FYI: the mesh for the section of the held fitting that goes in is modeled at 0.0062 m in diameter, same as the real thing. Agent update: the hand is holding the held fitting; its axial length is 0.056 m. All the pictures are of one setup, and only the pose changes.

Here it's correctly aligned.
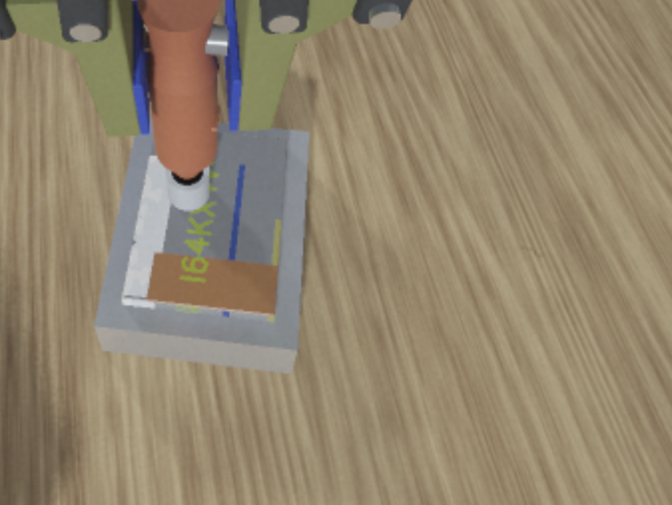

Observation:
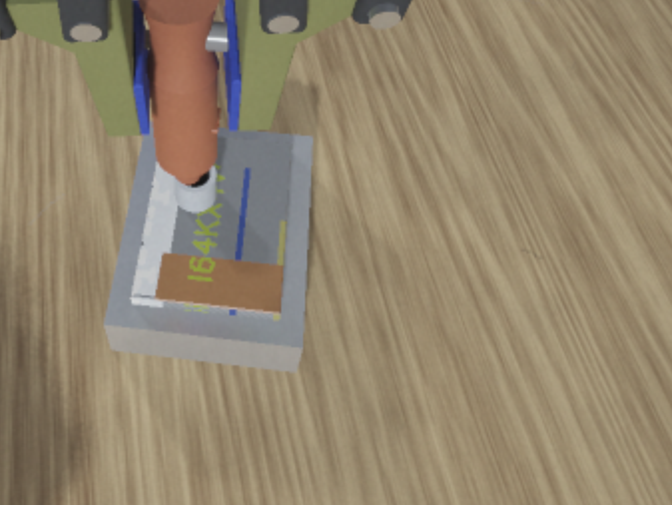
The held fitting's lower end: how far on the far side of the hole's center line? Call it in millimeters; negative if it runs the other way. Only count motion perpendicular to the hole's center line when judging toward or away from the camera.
-3.8

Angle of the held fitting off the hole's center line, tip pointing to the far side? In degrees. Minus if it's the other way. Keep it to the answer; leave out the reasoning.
-1.9

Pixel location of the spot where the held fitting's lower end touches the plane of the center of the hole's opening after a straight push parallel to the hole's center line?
(188, 187)
